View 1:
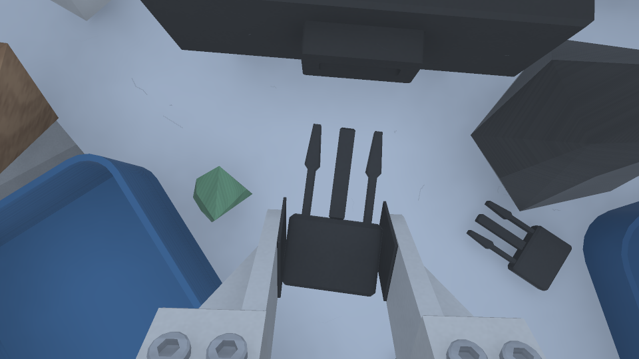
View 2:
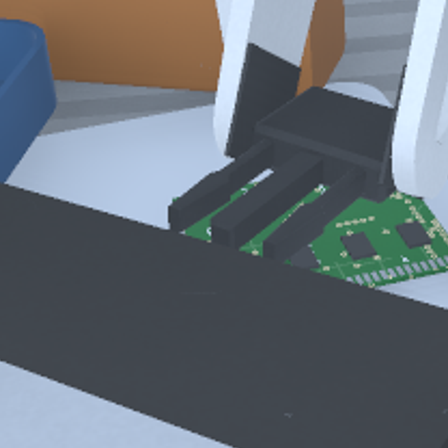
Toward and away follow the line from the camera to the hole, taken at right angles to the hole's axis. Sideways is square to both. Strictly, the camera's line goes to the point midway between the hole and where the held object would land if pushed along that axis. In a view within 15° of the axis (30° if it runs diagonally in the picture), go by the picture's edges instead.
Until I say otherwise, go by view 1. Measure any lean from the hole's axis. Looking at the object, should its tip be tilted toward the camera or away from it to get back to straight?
away
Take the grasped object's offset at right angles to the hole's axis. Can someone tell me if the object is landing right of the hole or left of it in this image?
It's landing left of it.
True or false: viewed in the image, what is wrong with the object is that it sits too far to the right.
False
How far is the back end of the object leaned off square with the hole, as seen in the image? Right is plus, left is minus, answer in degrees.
-3°
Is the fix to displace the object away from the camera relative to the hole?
No
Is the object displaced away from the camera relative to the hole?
Yes
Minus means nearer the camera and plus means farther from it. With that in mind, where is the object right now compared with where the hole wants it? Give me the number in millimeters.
+3 mm
